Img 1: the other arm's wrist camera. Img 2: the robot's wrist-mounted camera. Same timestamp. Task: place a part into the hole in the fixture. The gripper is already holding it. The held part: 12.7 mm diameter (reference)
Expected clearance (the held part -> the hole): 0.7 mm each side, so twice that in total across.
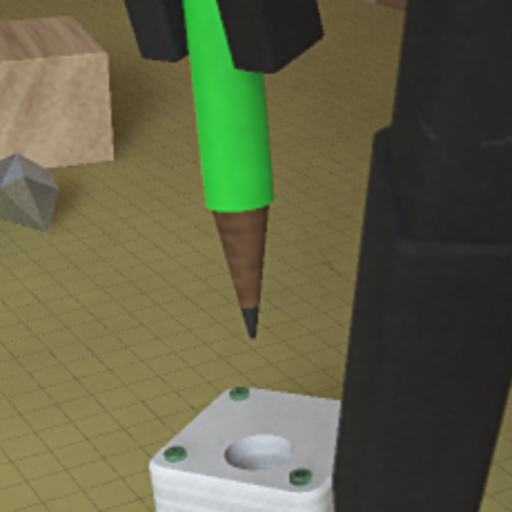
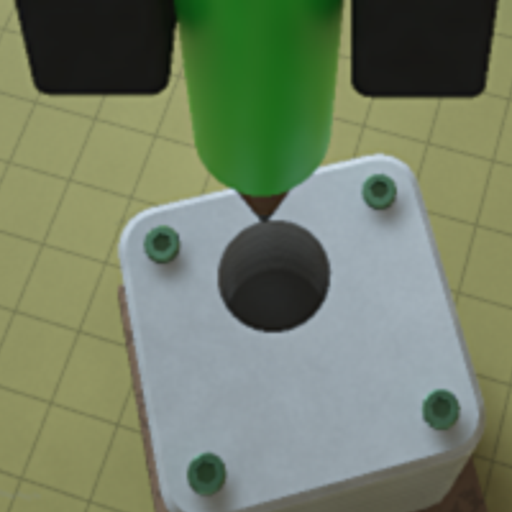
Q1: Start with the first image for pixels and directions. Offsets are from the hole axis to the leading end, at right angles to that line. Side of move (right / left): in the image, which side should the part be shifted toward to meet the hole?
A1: Left
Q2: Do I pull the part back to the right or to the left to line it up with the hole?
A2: left
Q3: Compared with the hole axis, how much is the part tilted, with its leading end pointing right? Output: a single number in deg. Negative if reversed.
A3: -1
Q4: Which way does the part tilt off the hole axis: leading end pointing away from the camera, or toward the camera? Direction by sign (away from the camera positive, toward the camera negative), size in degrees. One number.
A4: -1
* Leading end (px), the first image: (252, 337)
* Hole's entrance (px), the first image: (259, 452)
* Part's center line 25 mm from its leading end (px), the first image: (240, 211)
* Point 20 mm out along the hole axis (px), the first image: (249, 362)
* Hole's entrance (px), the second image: (274, 275)
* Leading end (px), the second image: (264, 216)
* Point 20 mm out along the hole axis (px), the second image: (272, 223)
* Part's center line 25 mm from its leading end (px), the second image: (262, 136)
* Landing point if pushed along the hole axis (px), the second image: (267, 282)
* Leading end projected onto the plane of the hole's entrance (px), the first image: (265, 451)
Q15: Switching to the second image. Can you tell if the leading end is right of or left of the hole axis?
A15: Left
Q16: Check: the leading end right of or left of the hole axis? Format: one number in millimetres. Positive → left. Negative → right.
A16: 1
